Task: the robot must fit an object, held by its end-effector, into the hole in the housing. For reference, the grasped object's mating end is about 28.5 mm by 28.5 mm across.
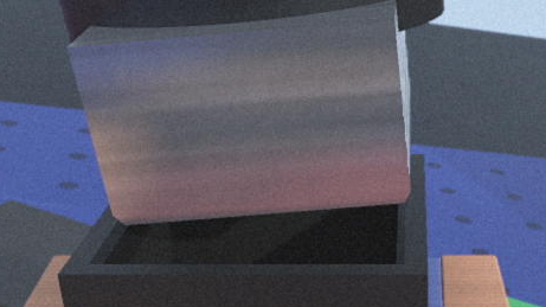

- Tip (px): x=280, y=161
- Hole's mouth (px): x=266, y=205
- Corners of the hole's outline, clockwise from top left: x=164, y=162, x=399, y=162, x=396, y=260, x=99, y=260
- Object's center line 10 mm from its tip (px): x=264, y=69
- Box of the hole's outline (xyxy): [99, 162, 399, 260]
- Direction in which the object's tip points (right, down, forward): [0.09, 0.84, 0.53]
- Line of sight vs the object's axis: 69°
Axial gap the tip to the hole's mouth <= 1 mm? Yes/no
No
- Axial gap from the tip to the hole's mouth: 6 mm
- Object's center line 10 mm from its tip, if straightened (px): x=273, y=68
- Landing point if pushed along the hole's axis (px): x=283, y=212
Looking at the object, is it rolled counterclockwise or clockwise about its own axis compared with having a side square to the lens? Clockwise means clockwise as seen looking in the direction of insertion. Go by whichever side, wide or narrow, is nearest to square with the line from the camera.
Clockwise
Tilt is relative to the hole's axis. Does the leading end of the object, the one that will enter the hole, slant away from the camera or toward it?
away
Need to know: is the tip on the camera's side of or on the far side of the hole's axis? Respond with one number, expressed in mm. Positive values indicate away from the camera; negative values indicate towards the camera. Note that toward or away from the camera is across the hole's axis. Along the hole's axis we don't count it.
-2
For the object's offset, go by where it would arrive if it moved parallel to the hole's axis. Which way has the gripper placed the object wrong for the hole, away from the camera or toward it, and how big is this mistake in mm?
Toward the camera, 2 mm.
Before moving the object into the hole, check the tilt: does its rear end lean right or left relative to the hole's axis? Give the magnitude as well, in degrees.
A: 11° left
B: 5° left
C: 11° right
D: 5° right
B
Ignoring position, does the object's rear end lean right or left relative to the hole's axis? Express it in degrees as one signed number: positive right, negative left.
-5
